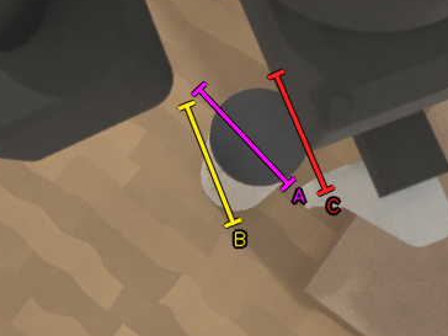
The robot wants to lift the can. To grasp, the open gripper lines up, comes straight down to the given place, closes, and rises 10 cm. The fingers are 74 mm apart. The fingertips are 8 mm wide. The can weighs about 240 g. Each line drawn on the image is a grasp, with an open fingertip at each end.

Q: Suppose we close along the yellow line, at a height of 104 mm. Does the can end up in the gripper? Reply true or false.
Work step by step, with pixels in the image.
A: Open fingertips: (186, 105) and (233, 222)
Way in: clear.
The fingers overlap it by 30 mm from their tips.
They meet a corner or a slope.
That's too steep for friction to hold.
Answer: false
